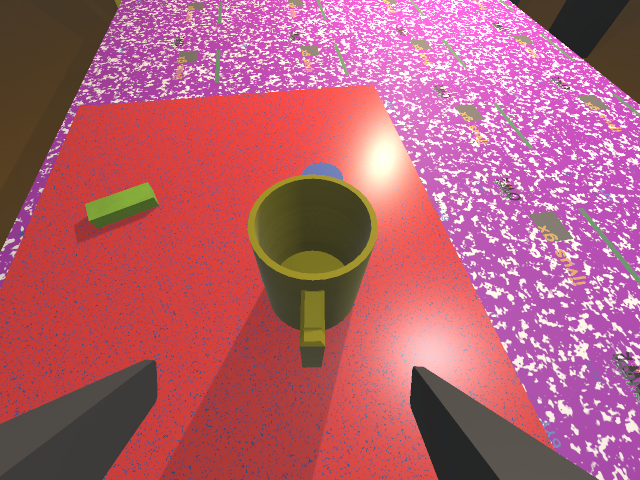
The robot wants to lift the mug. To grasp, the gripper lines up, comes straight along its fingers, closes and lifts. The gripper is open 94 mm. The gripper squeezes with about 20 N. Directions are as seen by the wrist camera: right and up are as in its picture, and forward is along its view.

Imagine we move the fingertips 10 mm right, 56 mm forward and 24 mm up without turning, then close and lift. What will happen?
It's held firmly, and lifts cleanly.

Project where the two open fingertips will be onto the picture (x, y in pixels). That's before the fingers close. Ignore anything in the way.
[230, 288] and [398, 292]

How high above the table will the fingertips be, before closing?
64 mm

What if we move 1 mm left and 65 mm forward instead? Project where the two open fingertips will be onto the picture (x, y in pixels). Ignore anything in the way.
[217, 326] and [376, 331]

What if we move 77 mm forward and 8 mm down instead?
[224, 333] and [373, 337]

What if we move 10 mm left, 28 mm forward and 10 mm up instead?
[168, 328] and [370, 334]
